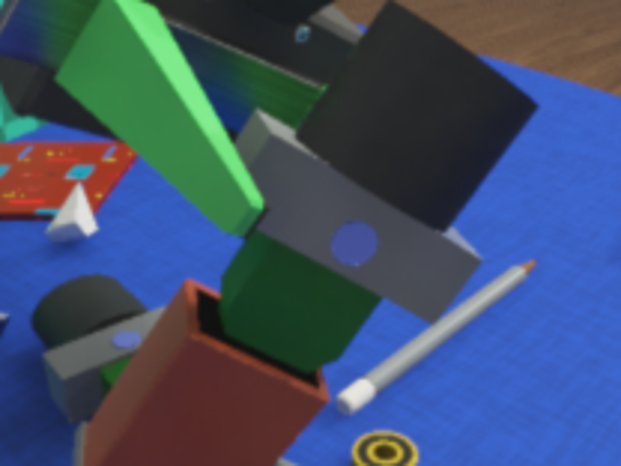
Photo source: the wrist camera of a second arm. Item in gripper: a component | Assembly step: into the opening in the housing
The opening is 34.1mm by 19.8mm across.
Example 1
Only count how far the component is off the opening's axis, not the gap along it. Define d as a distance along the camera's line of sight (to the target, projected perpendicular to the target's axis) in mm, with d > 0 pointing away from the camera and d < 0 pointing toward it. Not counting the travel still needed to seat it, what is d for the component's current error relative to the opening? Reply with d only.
-3.4
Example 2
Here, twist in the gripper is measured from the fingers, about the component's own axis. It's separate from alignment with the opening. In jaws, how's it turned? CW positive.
+26°
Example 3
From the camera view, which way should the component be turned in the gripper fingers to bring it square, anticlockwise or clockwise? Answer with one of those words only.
anticlockwise
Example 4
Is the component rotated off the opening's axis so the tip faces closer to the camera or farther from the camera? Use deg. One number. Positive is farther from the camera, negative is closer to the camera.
-7
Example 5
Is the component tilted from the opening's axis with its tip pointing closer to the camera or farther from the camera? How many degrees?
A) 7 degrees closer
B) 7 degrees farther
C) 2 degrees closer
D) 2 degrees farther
A
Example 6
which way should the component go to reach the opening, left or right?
left
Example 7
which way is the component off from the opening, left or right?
right
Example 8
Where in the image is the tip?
[263, 341]
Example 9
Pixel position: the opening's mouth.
[257, 338]
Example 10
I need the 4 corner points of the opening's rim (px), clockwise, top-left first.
[195, 286], [309, 343], [320, 390], [198, 332]
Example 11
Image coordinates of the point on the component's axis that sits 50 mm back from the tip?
[383, 167]
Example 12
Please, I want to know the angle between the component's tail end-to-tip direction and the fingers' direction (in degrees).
83 degrees
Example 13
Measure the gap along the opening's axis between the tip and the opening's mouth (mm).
1.7 mm
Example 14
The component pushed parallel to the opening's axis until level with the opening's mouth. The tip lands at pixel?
[259, 347]
